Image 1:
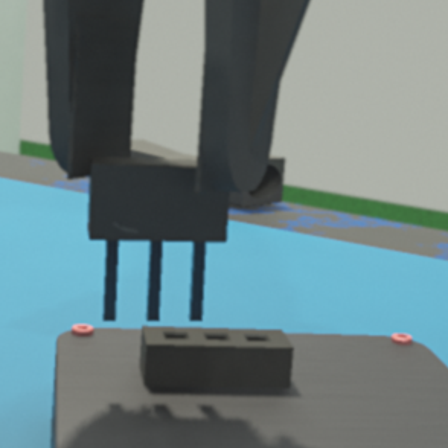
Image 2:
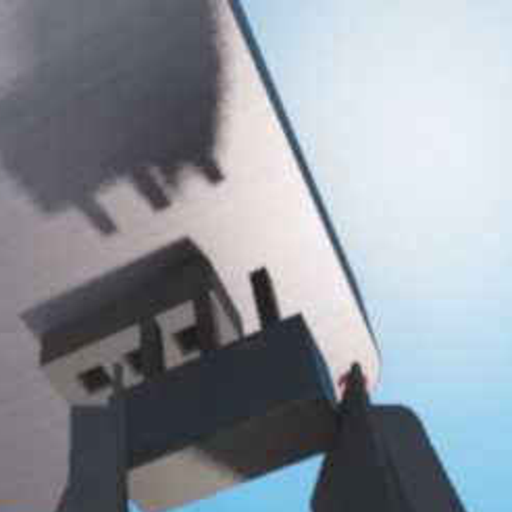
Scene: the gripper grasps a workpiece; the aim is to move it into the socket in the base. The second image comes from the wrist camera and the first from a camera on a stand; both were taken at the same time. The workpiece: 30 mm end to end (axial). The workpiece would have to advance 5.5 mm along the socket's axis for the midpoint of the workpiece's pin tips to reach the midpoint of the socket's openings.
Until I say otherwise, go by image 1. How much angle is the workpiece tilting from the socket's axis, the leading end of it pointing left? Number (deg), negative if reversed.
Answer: -1
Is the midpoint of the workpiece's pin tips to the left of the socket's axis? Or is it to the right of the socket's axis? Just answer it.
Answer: Left
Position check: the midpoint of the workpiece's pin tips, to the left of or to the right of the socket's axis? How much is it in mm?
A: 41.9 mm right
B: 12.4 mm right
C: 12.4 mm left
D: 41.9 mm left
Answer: C
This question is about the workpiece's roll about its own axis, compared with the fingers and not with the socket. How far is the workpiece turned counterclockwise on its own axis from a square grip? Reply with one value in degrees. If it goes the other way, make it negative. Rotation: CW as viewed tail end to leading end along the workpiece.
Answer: +30
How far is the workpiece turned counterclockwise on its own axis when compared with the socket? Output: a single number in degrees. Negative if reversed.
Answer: +1
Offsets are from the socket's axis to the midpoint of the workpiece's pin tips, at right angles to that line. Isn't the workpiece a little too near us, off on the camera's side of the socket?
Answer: Yes
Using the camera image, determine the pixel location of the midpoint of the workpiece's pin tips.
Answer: [152, 319]
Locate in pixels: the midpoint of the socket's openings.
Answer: [216, 336]
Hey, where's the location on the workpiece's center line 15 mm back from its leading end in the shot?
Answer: [156, 240]
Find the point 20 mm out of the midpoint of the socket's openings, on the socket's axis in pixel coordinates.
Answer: [224, 236]
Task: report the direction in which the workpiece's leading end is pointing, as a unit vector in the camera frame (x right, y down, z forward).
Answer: [-0.06, 0.99, 0.11]
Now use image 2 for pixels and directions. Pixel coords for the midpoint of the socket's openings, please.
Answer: [142, 360]
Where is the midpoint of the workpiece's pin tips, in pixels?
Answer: [203, 302]
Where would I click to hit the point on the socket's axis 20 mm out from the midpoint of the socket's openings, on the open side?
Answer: [145, 456]
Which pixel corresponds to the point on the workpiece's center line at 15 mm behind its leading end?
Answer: [215, 375]
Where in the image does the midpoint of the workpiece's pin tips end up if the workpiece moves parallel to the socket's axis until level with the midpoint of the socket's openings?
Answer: [201, 278]
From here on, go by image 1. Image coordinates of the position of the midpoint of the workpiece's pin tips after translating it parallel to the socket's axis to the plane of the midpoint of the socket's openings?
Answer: [150, 348]
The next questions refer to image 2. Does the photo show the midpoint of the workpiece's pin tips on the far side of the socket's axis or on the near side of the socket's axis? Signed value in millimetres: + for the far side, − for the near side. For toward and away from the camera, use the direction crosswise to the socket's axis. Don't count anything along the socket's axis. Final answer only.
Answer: -13.5
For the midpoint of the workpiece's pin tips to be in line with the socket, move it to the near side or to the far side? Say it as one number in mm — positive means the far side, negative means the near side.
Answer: +13.5
